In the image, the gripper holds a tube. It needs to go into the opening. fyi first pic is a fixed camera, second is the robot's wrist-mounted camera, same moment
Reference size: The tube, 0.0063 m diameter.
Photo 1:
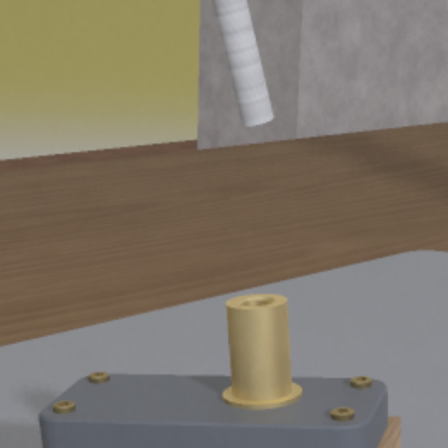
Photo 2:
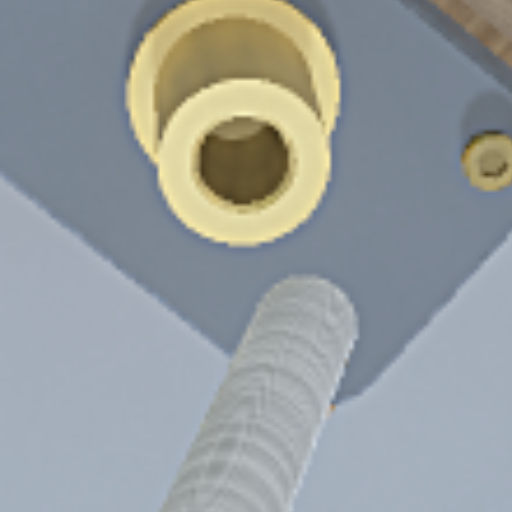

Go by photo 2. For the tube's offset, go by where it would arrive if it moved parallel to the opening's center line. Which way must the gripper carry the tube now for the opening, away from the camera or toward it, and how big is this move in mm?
Toward the camera, 0.8 mm.
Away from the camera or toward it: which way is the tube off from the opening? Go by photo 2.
away
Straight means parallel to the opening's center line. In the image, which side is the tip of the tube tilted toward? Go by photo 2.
Right
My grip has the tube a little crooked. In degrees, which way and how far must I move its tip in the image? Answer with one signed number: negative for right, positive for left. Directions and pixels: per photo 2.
11°
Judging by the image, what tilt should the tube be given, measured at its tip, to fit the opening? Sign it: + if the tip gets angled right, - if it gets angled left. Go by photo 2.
-11°
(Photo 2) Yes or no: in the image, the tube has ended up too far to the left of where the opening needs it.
No
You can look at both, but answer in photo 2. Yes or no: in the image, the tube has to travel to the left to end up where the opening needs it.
Yes
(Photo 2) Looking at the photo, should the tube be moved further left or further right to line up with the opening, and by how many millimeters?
Further left, 2.3 mm
